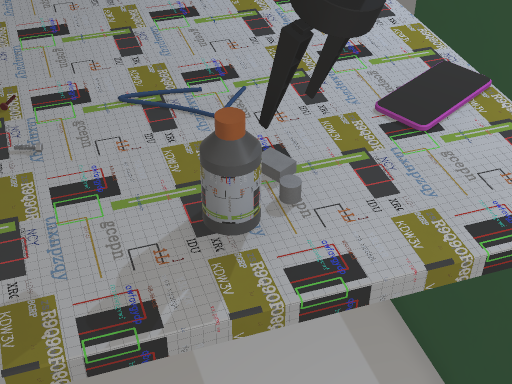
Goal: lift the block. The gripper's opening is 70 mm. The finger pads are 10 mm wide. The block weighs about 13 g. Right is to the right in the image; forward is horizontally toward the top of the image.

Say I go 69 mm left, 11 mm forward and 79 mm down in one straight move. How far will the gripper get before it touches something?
About 45 mm
